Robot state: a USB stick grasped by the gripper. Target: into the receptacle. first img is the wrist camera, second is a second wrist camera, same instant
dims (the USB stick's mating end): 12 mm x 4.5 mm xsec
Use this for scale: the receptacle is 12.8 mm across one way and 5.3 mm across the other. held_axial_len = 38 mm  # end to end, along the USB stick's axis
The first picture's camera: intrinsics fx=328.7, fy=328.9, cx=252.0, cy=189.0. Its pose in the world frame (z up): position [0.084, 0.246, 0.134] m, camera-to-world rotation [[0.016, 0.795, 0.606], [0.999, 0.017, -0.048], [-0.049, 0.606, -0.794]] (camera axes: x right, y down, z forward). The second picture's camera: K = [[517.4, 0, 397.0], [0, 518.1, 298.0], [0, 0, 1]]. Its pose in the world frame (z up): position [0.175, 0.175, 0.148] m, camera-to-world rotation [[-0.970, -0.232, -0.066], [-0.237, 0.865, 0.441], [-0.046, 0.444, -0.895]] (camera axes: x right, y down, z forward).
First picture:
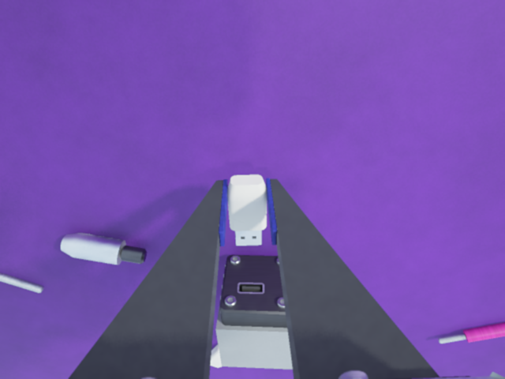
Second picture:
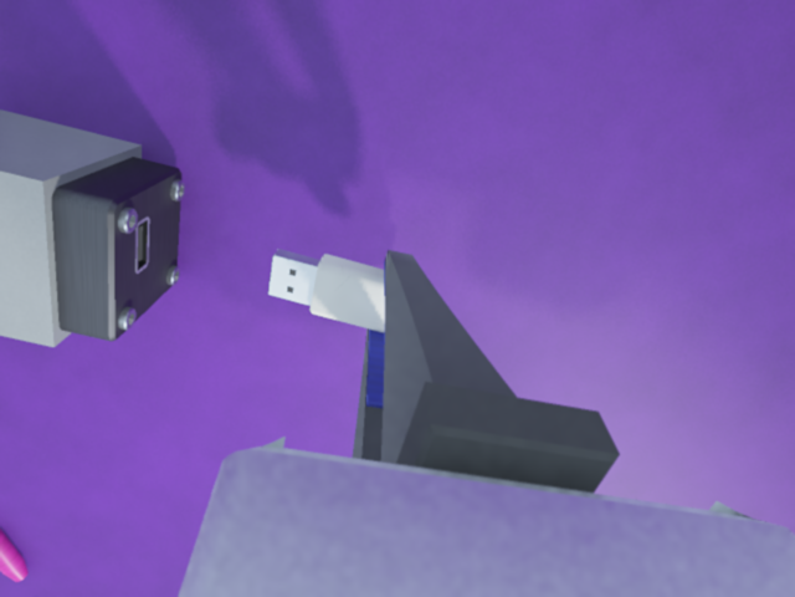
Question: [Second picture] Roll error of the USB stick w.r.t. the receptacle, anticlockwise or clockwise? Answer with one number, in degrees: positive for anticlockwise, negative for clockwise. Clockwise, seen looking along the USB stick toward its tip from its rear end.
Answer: 4.4
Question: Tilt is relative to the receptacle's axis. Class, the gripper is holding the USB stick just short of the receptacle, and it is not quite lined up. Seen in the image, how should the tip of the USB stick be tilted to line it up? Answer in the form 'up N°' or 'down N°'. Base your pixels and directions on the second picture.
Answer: down 1.7°
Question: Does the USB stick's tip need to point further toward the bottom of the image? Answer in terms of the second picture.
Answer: Yes
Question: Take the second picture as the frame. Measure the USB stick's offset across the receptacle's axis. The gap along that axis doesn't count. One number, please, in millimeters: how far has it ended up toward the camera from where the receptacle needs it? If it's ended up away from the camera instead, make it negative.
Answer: -1.4 mm
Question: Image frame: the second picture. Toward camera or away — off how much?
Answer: 1.4 mm away from the camera.
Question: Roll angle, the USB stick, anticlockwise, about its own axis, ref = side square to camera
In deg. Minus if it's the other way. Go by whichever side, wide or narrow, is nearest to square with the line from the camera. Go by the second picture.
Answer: 31.3
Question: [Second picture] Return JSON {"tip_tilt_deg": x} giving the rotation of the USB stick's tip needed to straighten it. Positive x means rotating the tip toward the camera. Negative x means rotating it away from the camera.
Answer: {"tip_tilt_deg": 3.0}
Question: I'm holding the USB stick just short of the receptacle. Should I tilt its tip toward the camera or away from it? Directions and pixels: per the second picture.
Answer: Toward the camera.
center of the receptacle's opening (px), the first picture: x=250, y=288
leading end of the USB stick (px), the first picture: x=248, y=241
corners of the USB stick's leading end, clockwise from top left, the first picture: x=236, y=238, x=261, y=237, x=261, y=245, x=236, y=246
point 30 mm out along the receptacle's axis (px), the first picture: x=249, y=249
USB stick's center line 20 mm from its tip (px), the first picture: x=247, y=212
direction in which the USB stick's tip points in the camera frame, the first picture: [0.02, 0.76, 0.65]
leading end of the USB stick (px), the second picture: x=273, y=271
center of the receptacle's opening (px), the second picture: x=142, y=245
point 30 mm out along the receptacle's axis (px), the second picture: x=257, y=272
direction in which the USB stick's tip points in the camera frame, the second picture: [-0.97, -0.26, -0.01]
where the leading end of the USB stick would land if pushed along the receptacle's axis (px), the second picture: x=145, y=241
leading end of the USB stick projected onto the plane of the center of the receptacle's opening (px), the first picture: x=250, y=285
